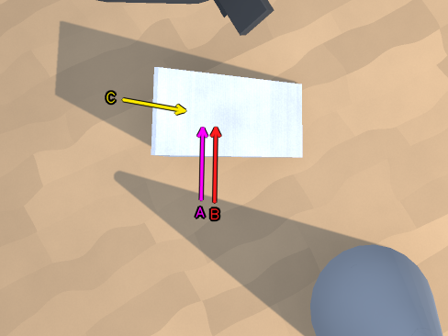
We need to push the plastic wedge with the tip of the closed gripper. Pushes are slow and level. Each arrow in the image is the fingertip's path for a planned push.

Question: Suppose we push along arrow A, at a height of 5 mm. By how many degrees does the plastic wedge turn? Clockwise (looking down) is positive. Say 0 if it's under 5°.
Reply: 27
